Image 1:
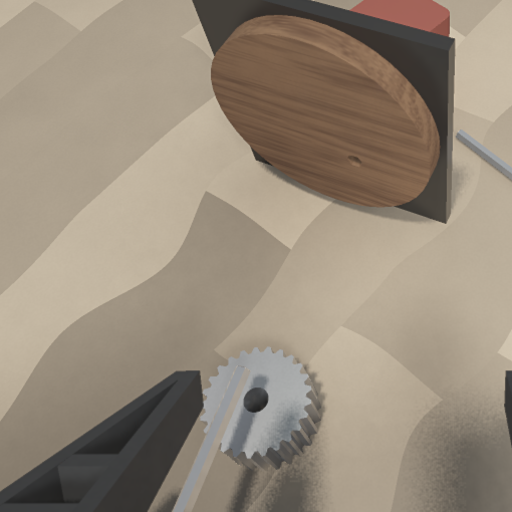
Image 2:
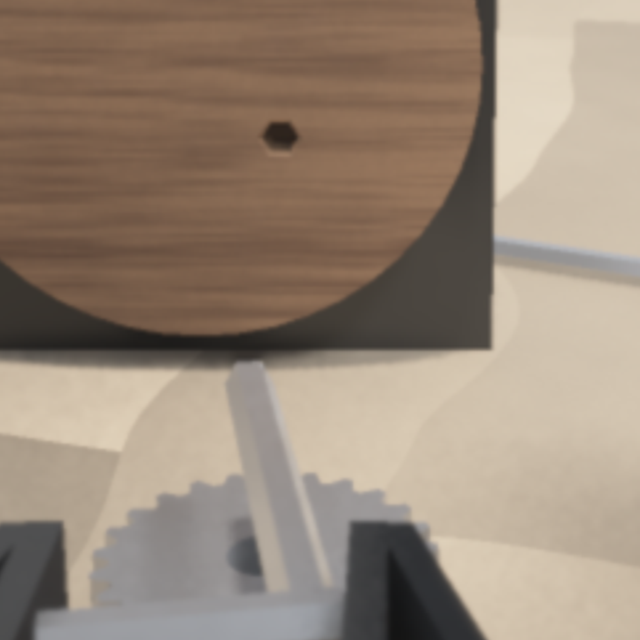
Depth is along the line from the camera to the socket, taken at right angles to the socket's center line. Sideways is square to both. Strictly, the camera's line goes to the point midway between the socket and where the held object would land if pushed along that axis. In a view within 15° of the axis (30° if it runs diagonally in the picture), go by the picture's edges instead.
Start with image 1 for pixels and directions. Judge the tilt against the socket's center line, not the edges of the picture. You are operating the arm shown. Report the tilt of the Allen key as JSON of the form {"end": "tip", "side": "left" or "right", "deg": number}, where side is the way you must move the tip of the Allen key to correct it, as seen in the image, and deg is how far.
{"end": "tip", "side": "right", "deg": 6}

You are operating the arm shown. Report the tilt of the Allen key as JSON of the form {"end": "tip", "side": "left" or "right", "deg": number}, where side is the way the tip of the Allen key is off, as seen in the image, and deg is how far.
{"end": "tip", "side": "left", "deg": 6}

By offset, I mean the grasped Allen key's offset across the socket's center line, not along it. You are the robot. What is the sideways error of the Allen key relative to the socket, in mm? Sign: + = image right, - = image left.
+2.2 mm

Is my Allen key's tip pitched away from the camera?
Yes.

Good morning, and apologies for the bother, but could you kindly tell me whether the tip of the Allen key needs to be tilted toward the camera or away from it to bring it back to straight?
Toward

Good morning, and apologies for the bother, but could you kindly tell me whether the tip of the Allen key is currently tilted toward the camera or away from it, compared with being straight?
Away
